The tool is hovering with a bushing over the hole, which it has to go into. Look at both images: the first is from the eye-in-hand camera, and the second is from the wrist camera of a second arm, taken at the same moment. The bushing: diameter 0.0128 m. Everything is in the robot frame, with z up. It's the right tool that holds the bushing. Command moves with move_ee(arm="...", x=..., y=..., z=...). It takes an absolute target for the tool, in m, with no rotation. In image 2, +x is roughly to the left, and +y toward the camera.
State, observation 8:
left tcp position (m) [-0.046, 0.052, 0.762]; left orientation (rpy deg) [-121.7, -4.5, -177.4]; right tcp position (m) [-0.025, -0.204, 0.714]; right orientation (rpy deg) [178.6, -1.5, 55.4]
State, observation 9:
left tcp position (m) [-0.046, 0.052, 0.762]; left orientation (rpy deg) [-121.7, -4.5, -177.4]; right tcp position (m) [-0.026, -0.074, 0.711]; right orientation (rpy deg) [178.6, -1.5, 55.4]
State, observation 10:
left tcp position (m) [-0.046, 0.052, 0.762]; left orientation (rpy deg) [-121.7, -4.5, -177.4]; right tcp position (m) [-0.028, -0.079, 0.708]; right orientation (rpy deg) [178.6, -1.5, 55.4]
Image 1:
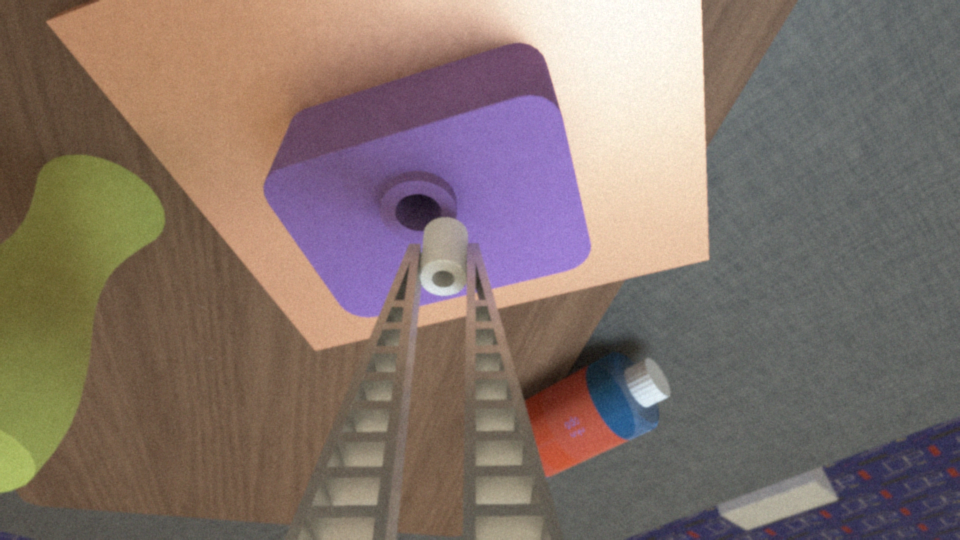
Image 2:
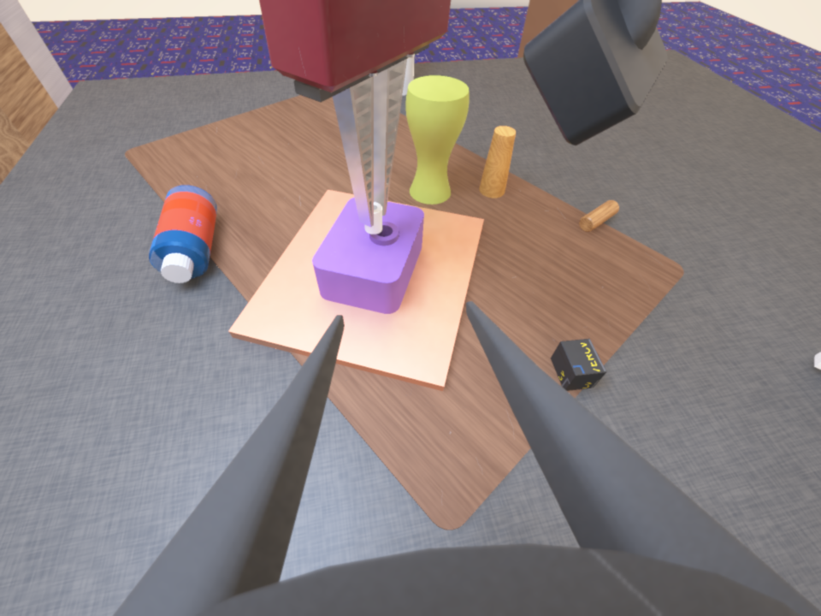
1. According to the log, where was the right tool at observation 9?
[-0.026, -0.074, 0.711]

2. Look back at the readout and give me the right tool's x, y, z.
[-0.028, -0.079, 0.708]

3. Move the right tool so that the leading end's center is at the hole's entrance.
move_ee(arm="right", x=-0.036, y=-0.083, z=0.702)
